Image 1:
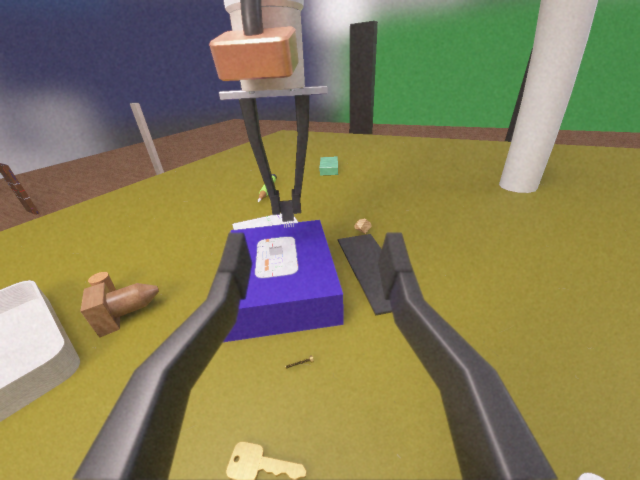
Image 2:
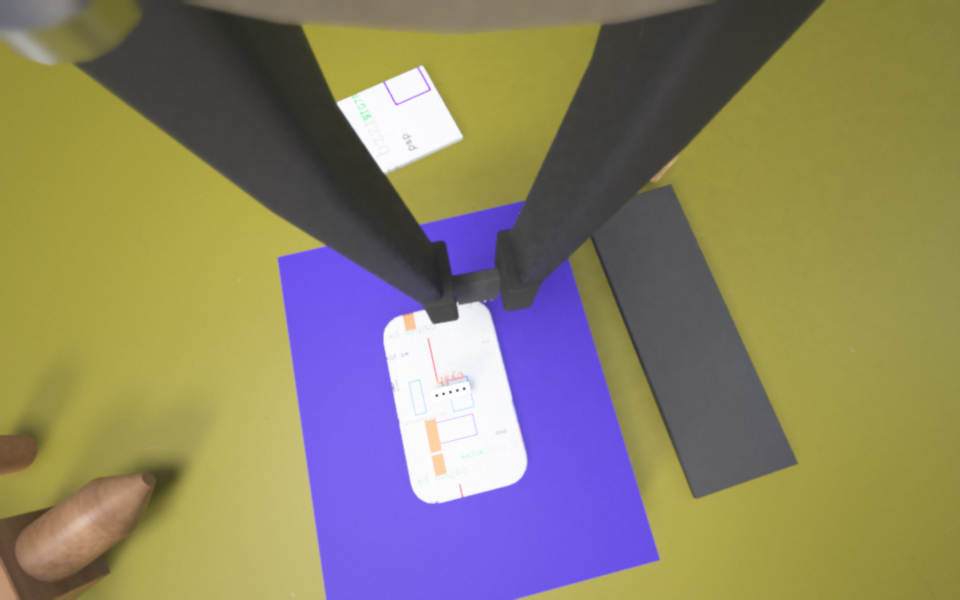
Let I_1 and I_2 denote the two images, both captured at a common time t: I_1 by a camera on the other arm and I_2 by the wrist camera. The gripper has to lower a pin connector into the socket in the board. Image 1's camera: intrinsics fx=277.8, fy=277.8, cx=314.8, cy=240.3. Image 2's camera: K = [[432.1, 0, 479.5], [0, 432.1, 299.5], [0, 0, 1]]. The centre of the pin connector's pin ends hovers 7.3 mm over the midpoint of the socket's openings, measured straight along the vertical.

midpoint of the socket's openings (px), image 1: x=275, y=247
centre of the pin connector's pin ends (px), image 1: x=289, y=226
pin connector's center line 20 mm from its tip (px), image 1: x=287, y=211
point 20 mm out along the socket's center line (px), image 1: x=272, y=231
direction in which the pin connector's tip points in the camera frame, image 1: [0.05, 0.84, 0.54]
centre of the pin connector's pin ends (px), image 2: x=477, y=302
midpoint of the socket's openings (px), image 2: x=450, y=392
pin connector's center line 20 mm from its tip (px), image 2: x=477, y=288
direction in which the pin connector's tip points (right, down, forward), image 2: [0.00, 0.23, 0.97]
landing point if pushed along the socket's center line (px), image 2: x=477, y=306
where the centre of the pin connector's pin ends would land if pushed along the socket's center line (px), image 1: x=289, y=232
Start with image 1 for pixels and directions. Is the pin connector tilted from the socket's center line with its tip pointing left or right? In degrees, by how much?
0 deg
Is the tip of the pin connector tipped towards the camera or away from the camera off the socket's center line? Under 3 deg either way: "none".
none
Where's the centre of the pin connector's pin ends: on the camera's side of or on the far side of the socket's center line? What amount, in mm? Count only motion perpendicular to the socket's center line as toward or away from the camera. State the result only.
27.6 mm to the far side
